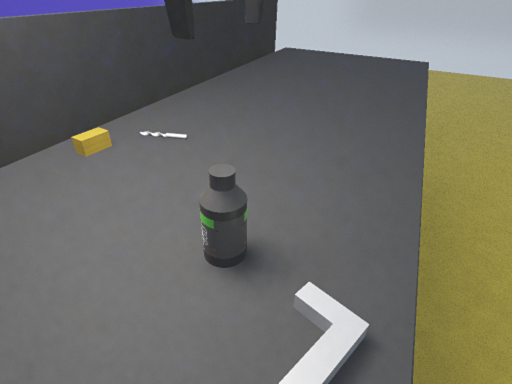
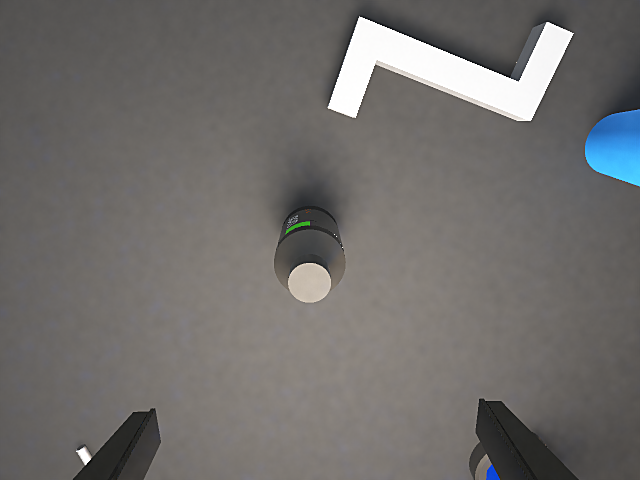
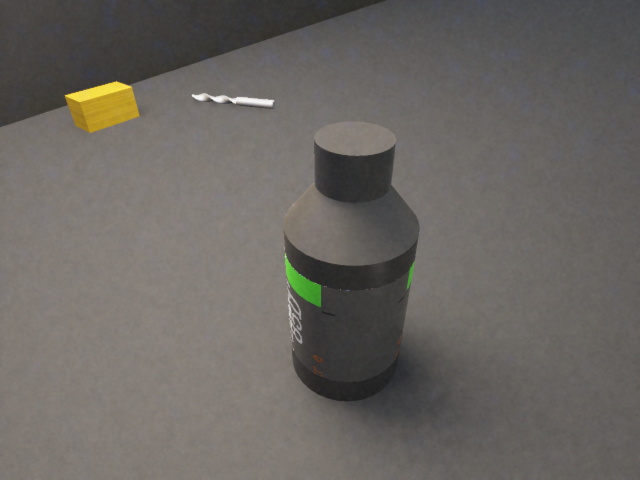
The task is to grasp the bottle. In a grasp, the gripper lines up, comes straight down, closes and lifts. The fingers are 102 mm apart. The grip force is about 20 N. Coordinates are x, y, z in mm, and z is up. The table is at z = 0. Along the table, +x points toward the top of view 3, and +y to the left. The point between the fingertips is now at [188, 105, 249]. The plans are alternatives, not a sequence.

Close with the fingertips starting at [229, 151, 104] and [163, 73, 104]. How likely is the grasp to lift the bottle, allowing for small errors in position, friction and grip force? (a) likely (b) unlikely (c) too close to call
a

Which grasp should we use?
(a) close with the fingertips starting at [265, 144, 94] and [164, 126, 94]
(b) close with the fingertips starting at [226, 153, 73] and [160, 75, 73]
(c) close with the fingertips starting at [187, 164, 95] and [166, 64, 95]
(b)

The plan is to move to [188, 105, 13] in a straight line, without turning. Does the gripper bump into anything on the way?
No

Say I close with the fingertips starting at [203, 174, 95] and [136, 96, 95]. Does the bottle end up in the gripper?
No

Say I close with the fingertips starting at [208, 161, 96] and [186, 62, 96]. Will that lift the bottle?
Yes

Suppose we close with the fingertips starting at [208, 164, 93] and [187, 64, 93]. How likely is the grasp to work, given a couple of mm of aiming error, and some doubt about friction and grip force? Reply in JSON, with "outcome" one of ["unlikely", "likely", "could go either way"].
{"outcome": "likely"}
